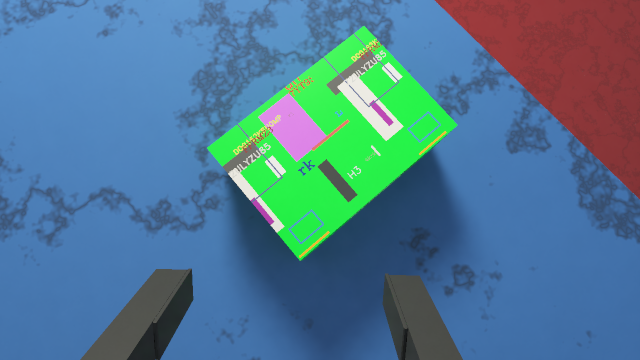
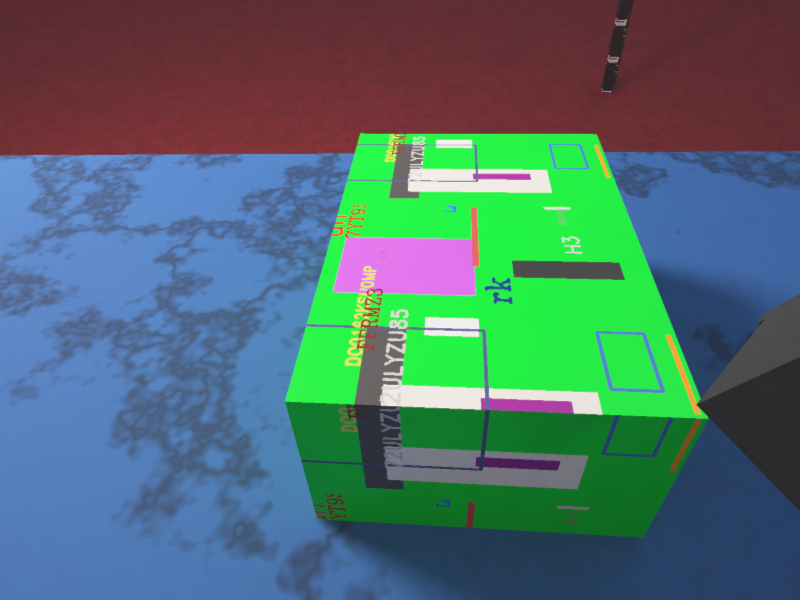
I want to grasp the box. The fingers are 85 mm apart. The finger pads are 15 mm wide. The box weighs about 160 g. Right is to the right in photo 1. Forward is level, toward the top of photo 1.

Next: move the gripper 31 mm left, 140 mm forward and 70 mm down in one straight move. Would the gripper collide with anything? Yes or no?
Yes

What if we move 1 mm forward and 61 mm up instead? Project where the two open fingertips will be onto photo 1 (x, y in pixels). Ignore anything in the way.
(135, 293) and (417, 300)

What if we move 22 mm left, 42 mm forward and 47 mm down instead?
(181, 204) and (329, 208)

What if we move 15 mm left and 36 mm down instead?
(183, 280) and (344, 284)
